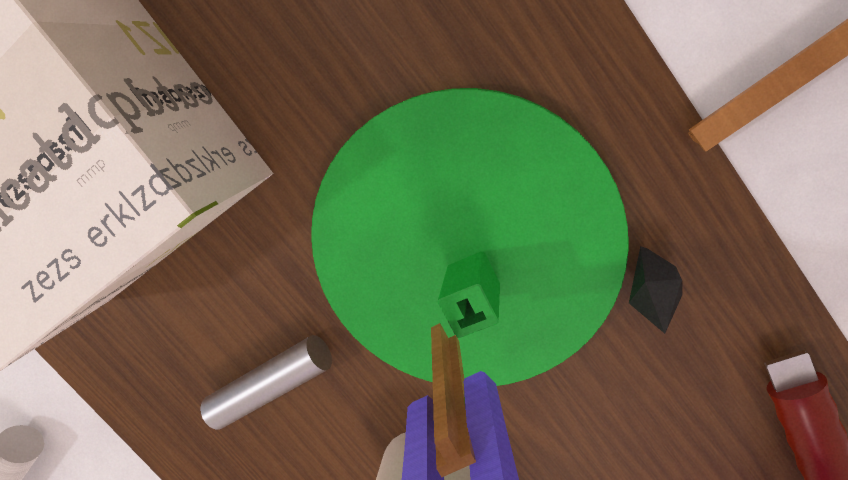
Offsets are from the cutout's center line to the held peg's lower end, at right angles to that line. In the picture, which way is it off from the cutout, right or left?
left
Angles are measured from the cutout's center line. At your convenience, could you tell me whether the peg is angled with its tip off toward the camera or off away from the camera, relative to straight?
Away
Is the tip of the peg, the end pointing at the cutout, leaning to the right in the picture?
No
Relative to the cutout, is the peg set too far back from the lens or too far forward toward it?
Too far back from the lens, 8 mm.
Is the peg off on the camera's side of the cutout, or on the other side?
the other side
